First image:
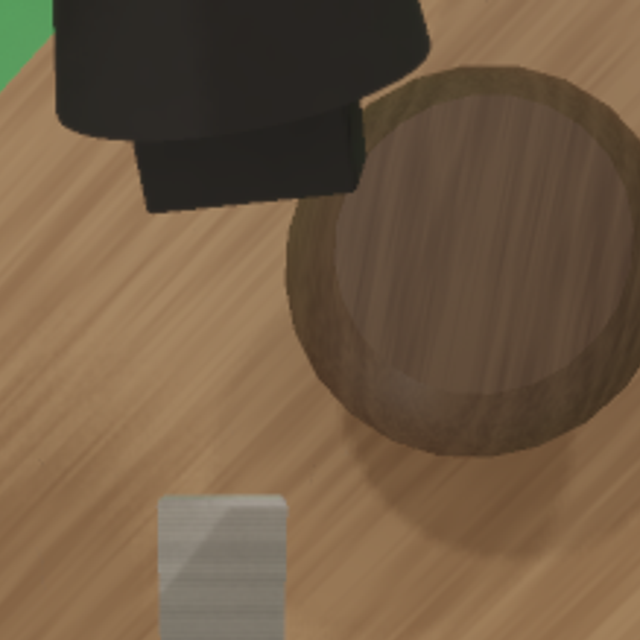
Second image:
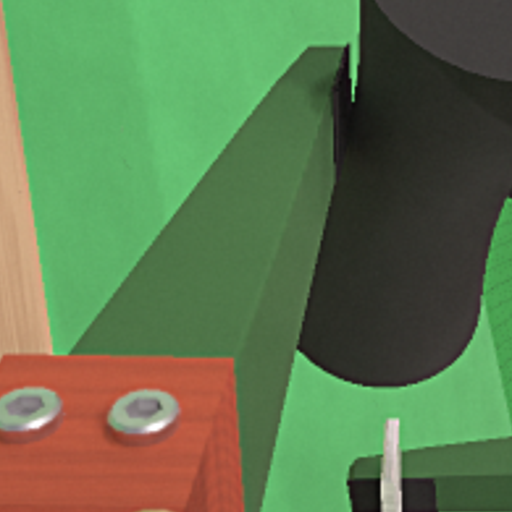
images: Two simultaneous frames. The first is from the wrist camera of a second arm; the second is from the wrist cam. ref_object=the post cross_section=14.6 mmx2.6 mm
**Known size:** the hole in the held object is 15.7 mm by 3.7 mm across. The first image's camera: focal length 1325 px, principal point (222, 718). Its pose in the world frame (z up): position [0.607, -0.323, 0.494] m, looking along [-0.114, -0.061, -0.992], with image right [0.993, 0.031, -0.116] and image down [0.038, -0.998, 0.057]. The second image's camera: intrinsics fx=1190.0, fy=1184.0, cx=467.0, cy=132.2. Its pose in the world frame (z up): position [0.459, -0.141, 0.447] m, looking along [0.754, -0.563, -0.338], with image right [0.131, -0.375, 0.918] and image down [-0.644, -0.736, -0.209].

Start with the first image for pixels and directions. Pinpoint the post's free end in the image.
(222, 497)
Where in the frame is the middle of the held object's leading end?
(257, 186)
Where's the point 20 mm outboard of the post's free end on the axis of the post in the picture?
(222, 314)
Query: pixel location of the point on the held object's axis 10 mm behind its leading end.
(241, 85)
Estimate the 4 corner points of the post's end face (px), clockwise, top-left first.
(163, 495), (281, 495), (281, 499), (162, 499)
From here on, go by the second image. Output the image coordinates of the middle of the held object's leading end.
(366, 320)
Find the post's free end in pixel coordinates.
(389, 448)
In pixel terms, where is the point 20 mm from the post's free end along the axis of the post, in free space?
(387, 382)
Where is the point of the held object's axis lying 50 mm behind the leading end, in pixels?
(433, 146)
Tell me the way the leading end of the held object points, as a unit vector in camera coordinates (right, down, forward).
[-0.26, 0.62, 0.74]
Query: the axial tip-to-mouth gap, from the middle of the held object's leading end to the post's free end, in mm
32 mm
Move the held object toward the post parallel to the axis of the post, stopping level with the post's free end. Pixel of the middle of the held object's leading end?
(372, 432)
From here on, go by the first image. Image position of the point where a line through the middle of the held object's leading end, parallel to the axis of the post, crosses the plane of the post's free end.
(254, 488)
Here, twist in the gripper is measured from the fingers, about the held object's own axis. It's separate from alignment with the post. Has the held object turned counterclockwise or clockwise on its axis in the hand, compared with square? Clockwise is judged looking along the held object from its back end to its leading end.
Clockwise
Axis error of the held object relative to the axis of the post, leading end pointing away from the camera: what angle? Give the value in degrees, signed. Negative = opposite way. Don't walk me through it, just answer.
14
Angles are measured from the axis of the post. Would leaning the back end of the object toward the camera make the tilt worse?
Yes
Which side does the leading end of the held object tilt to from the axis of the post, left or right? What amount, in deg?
Right, 10°
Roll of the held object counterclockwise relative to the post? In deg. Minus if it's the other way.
-12
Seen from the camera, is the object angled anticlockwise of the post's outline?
No
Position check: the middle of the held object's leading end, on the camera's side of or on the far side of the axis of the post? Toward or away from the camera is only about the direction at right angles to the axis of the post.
Far side
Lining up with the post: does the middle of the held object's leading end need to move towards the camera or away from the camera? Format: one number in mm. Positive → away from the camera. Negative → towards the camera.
-4
